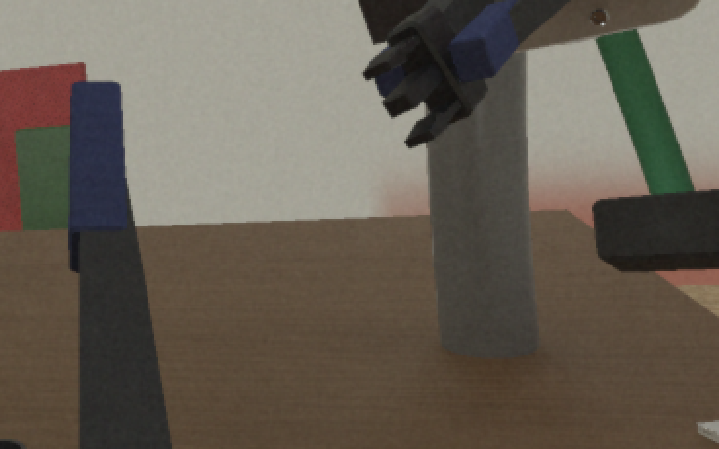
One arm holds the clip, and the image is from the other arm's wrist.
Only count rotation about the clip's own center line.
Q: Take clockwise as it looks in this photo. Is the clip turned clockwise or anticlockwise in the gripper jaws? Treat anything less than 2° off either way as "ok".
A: Anticlockwise

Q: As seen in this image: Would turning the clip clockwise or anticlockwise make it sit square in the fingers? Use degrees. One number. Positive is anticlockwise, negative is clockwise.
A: -14
